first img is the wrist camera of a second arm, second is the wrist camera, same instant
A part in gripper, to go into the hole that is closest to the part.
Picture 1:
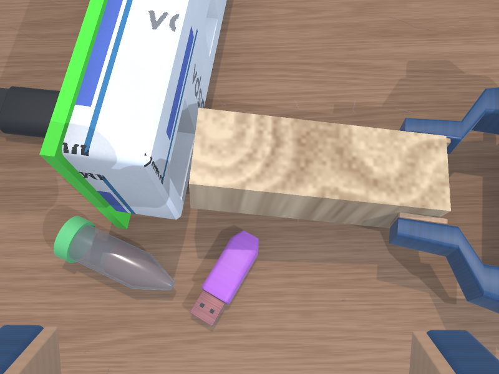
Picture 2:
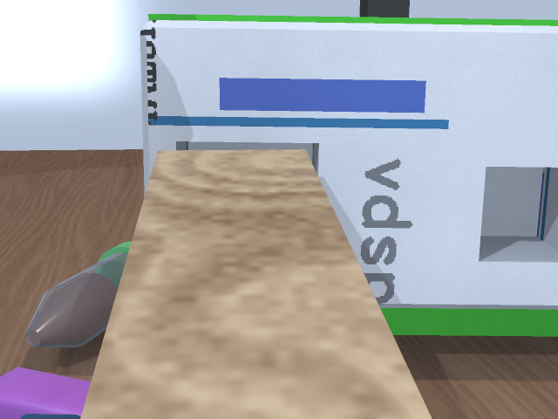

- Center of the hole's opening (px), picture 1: (183, 151)
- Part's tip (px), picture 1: (194, 160)
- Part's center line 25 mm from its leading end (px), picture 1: (252, 166)
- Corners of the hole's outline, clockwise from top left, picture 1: (184, 97), (195, 134), (181, 200), (167, 172)
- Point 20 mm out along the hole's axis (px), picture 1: (228, 157)
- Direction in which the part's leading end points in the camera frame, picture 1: [-0.99, -0.10, -0.06]
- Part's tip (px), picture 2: (232, 219)
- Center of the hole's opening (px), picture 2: (247, 212)
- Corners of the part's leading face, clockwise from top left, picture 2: (157, 150), (305, 149), (301, 282), (163, 285)
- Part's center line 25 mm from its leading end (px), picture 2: (235, 262)
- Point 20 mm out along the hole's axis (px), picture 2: (244, 232)
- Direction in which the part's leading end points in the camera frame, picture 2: [-0.09, -0.33, 0.94]
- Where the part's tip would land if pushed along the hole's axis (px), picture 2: (233, 213)
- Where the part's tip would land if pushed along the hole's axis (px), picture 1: (181, 158)
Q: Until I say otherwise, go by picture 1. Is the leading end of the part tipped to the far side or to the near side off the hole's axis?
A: Near side
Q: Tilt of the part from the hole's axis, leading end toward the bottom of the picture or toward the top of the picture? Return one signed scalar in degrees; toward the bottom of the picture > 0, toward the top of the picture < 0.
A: 1.4
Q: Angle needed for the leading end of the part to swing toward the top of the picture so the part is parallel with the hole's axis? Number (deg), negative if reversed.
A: 1.4
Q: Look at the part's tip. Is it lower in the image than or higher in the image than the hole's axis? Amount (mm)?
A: 3.1 mm lower
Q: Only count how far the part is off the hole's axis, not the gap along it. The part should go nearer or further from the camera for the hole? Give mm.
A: Further, 0.8 mm.
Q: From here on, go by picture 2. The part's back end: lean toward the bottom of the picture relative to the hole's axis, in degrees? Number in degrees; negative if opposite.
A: 7.1
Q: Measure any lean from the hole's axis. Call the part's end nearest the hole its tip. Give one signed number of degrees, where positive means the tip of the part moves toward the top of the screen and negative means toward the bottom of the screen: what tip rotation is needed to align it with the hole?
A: -7.1
